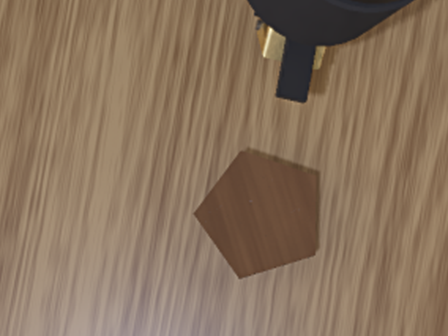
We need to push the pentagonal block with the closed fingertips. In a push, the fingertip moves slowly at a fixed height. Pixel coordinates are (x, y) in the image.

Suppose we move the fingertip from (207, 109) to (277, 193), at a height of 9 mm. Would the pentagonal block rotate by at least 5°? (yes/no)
yes
